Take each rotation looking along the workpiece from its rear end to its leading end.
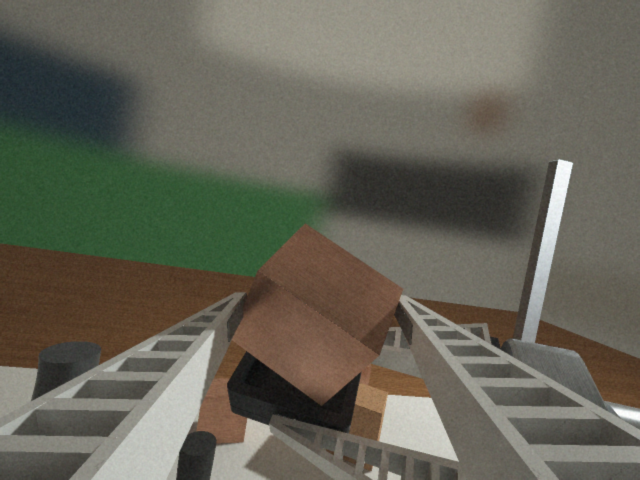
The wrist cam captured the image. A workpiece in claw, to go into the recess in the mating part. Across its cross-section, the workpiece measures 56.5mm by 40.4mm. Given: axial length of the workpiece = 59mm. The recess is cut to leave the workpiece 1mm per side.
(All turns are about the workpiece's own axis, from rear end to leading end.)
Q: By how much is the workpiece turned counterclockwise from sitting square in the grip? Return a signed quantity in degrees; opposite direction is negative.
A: -26
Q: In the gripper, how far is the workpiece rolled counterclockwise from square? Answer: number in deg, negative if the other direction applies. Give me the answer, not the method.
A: -26
